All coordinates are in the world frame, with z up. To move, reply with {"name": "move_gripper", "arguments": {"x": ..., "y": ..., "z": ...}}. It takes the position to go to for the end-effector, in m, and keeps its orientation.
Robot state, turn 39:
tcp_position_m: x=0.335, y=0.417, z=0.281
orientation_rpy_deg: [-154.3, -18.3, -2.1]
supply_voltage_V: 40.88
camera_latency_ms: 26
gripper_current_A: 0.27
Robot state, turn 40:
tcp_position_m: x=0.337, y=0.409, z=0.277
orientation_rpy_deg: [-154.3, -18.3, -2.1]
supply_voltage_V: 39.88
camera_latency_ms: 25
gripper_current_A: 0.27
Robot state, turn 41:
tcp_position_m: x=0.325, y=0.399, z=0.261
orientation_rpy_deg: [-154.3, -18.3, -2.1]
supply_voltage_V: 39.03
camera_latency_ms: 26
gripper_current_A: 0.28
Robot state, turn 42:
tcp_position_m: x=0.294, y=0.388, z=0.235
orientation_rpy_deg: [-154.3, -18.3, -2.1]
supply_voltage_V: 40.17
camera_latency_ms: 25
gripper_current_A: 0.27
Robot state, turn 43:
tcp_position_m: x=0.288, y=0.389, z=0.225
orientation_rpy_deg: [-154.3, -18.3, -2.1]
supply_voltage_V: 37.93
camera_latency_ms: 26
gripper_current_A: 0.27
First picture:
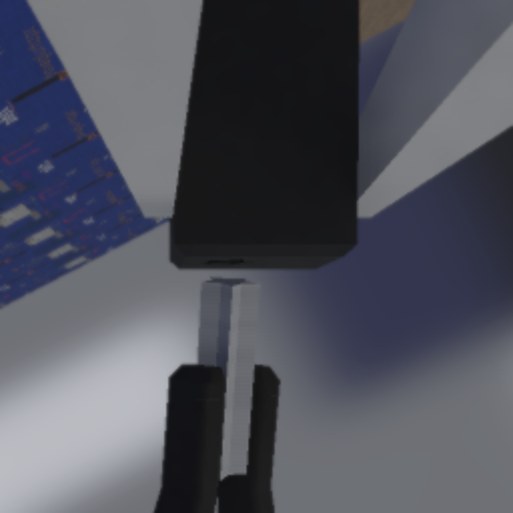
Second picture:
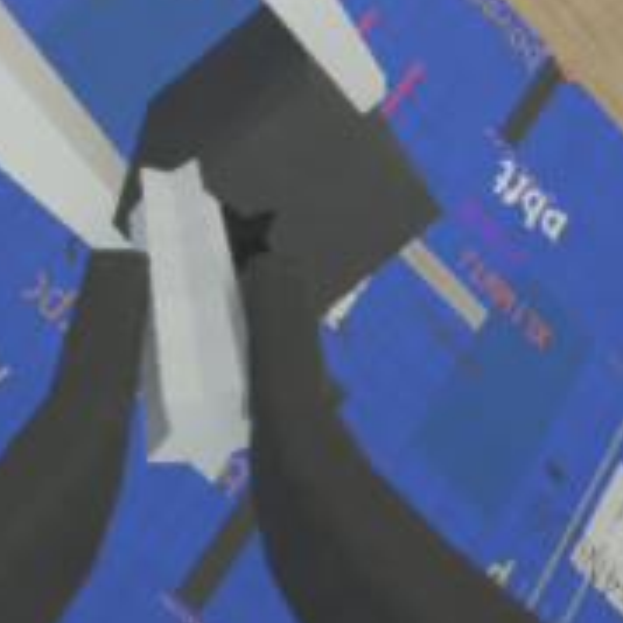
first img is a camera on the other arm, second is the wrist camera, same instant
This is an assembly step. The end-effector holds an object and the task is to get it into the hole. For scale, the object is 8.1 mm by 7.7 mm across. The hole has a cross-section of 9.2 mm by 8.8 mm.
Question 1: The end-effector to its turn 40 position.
{"name": "move_gripper", "arguments": {"x": 0.337, "y": 0.409, "z": 0.277}}
